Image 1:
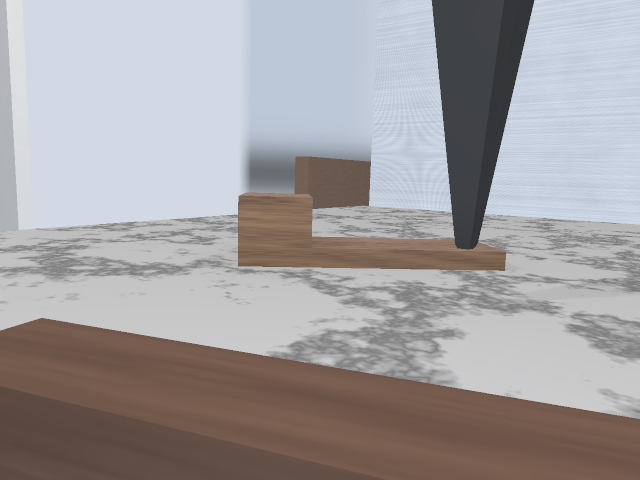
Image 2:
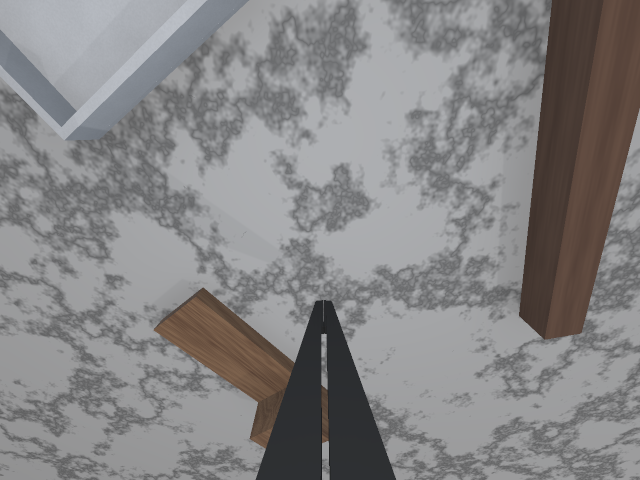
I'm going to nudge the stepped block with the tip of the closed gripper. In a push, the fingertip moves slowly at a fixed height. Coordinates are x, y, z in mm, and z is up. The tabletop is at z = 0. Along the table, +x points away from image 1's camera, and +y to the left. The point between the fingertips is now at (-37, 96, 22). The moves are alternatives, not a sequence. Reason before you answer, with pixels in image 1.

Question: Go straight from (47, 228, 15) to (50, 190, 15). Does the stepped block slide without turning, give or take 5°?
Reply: Center of mass: (331, 238)
Path: (187, 231) to (254, 232)
The line of the push goes through the center of mass.
That leaves almost no lever to turn it.
Answer: Yes

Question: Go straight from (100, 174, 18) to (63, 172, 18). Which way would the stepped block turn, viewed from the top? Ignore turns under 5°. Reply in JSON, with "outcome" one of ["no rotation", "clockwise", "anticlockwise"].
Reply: Center of mass: (331, 238)
Path: (287, 220) to (287, 226)
Looking along the push, its line passes 25 mm right of the center of mass.
Pushing on the right turns it counterclockwise.
Answer: {"outcome": "anticlockwise"}

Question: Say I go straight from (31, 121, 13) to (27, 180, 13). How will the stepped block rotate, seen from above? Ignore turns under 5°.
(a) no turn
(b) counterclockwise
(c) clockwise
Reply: Center of mass: (331, 238)
Path: (379, 244) to (266, 241)
Looking along the push, its line passes 24 mm left of the center of mass.
Pushing on the left turns it clockwise.
Answer: c

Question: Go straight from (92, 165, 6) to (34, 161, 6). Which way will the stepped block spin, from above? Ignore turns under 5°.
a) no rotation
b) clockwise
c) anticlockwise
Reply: Center of mass: (331, 238)
Path: (300, 240) to (303, 254)
Looking along the push, its line passes 16 mm right of the center of mass.
Pushing on the right turns it counterclockwise.
Answer: c

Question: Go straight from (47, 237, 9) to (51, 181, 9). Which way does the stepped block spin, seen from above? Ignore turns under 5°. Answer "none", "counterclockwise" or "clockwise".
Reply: Center of mass: (331, 238)
Path: (171, 240) to (269, 242)
The line of the push goes through the center of mass.
That leaves almost no lever to turn it.
Answer: none
